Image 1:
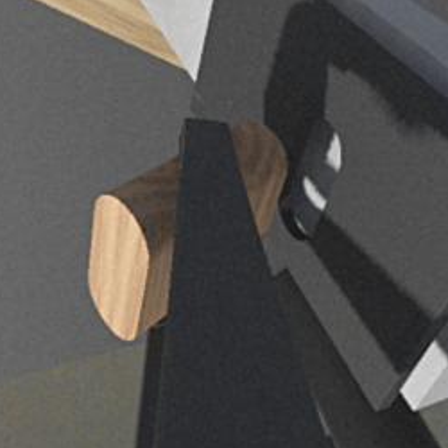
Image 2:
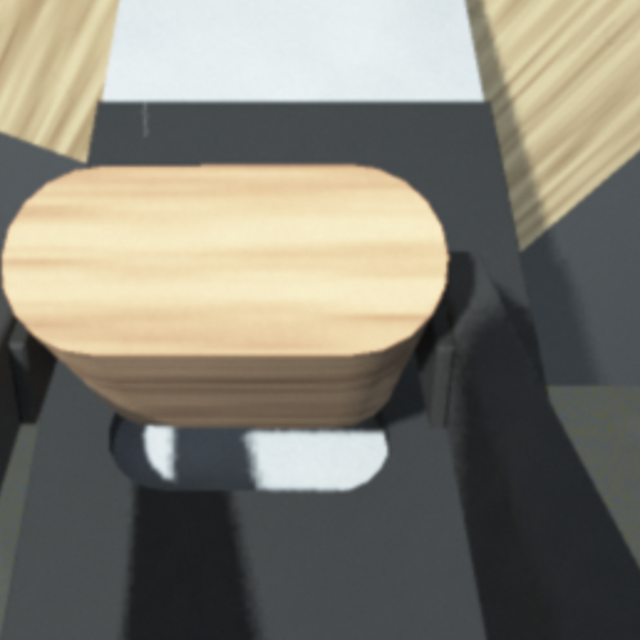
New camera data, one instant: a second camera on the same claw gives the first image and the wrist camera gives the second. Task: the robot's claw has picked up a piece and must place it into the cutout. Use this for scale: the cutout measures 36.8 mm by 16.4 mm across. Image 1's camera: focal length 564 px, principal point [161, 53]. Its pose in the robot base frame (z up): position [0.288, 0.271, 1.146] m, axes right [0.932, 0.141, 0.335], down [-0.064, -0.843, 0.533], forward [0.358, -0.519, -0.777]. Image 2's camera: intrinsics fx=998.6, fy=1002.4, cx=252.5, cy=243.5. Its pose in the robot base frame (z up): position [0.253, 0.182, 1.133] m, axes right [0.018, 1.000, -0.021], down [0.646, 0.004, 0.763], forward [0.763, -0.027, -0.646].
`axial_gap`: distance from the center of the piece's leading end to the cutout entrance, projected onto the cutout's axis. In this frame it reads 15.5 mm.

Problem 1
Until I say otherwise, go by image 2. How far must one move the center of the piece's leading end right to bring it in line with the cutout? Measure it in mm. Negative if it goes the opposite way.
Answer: -0.1

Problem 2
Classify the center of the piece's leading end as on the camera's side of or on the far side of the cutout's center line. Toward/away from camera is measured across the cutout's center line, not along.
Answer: far side

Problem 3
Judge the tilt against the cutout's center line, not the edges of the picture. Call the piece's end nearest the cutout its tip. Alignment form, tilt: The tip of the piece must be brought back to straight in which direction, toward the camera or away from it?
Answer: The tip must be brought back 22° toward the camera.

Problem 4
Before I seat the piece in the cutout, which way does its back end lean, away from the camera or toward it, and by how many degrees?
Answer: Toward the camera, by 22 degrees.

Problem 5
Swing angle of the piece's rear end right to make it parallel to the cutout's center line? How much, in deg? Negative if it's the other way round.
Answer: 2

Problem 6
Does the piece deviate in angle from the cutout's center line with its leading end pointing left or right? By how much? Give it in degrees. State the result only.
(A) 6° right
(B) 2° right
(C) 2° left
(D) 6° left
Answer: B
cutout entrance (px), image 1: [306, 179]
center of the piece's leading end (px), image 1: [249, 185]
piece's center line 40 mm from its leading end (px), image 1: [115, 270]
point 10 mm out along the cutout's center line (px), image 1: [271, 185]
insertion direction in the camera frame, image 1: [0.93, -0.06, 0.36]
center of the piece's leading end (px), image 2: [246, 359]
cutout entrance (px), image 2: [248, 432]
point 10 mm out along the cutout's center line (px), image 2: [247, 391]
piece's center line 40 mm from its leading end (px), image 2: [222, 257]
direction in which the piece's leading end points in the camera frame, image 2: [0.04, 0.32, 0.95]
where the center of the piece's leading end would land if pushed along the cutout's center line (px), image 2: [248, 425]
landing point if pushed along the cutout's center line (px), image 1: [304, 176]
